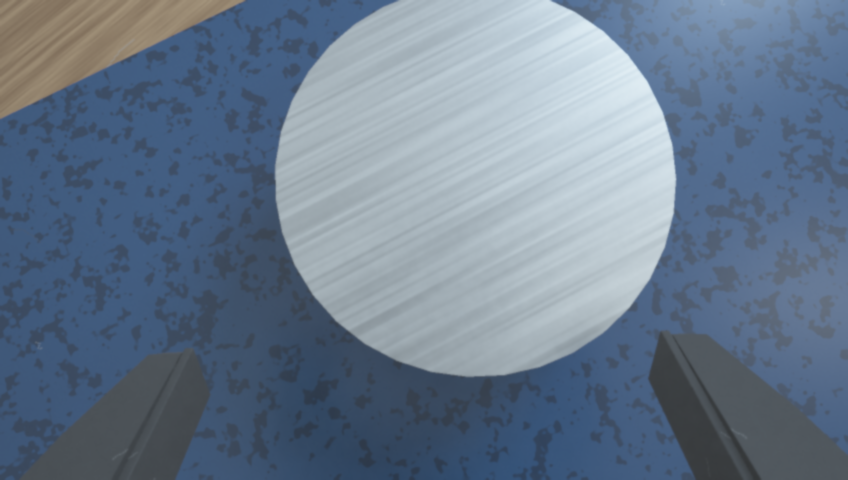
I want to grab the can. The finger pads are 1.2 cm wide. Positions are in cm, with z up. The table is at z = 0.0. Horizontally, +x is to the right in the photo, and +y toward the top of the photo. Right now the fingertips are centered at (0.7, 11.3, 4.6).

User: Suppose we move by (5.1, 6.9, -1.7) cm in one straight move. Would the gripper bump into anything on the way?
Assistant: Yes
